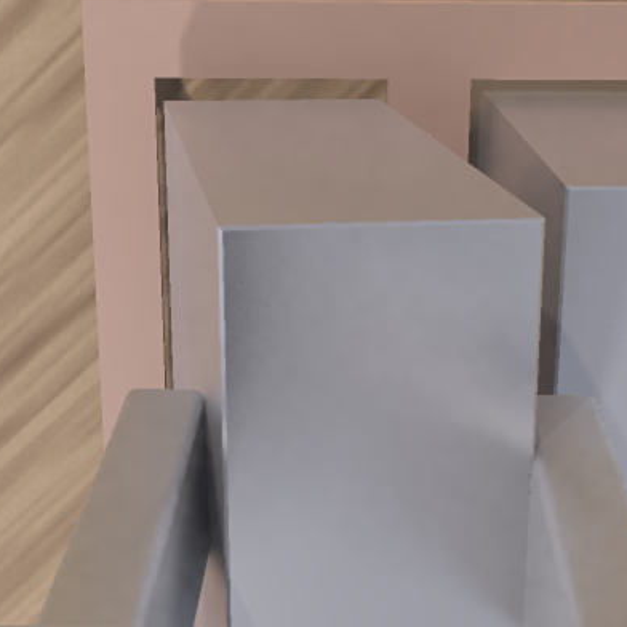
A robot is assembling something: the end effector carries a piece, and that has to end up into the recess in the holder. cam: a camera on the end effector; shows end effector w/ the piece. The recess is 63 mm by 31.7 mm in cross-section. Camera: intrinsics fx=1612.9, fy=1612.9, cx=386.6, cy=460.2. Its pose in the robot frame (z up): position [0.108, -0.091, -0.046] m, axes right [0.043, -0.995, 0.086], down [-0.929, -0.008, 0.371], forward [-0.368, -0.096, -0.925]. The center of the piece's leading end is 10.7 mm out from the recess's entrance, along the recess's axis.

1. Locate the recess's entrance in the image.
[273, 302]
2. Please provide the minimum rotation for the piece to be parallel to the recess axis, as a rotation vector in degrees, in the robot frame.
[-6, -2, 0]
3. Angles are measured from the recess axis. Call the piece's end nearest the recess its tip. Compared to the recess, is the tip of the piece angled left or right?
Left.
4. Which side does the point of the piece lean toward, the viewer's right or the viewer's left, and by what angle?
The viewer's left, 5.7°
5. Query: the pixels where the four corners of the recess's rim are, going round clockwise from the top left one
[154, 77], [388, 79], [380, 502], [169, 506]
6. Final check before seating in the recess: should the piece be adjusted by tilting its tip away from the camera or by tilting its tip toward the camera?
It should be adjusted by tilting its tip 1.6° toward the camera.
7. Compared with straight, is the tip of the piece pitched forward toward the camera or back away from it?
The tip is pitched back away from the camera.
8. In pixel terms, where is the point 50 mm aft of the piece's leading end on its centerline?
[329, 437]
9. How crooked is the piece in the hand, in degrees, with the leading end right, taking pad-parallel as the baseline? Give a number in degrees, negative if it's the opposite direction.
-10.1
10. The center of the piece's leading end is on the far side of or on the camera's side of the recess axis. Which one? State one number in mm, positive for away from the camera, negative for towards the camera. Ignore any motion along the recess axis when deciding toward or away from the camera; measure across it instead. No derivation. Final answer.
-0.6
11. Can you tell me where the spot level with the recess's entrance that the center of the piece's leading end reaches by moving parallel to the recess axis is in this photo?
[272, 298]
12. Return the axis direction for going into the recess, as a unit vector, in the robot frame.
[0.00, 0.00, -1.00]
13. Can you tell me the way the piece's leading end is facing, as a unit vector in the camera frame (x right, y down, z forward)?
[-0.18, -0.34, 0.92]
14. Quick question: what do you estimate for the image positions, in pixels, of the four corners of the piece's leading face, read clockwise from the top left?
[163, 100], [378, 98], [373, 515], [177, 527]
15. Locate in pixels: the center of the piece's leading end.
[274, 320]
